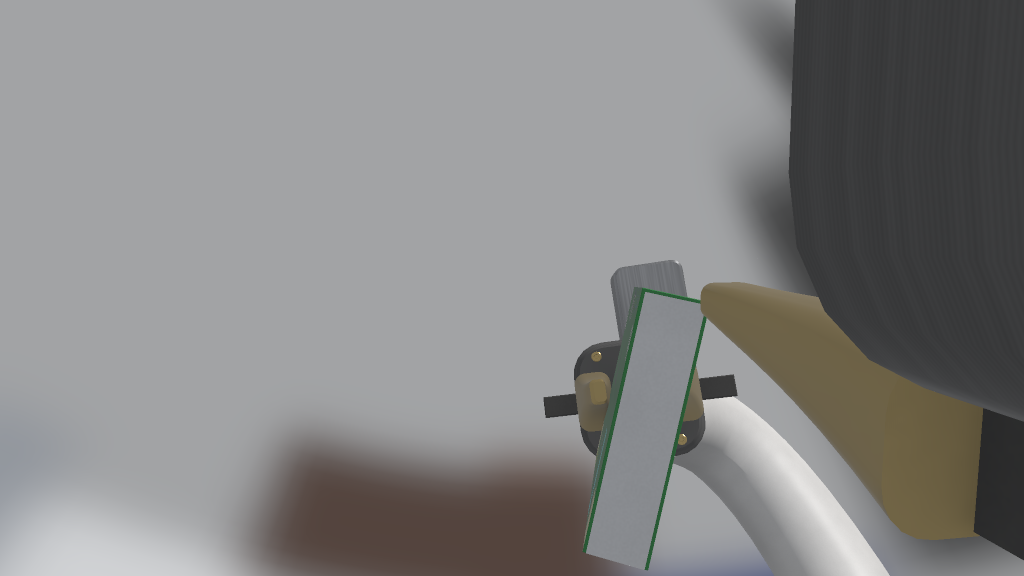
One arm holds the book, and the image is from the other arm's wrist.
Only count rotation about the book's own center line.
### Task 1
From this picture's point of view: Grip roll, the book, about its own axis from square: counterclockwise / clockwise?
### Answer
clockwise
